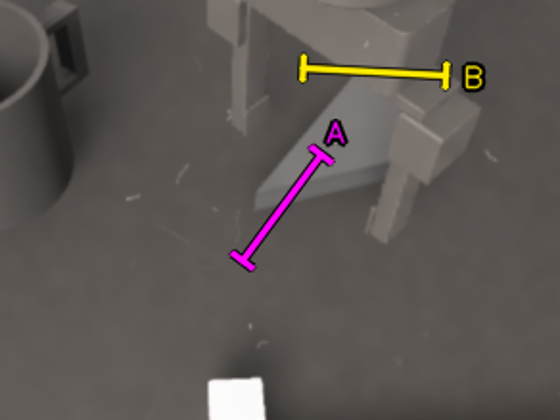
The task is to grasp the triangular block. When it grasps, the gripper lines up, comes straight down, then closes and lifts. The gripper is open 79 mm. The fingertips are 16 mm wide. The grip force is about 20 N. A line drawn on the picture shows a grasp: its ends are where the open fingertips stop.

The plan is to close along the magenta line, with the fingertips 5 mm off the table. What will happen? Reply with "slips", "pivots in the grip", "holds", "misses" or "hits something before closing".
hits something before closing
